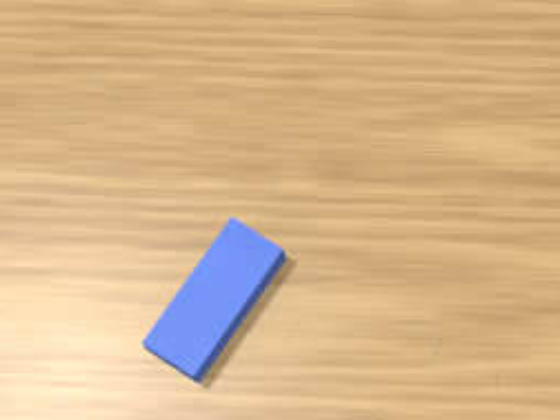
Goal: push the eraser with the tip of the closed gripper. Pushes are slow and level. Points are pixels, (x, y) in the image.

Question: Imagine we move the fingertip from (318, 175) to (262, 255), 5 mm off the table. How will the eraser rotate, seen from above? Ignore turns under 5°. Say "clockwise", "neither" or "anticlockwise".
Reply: neither
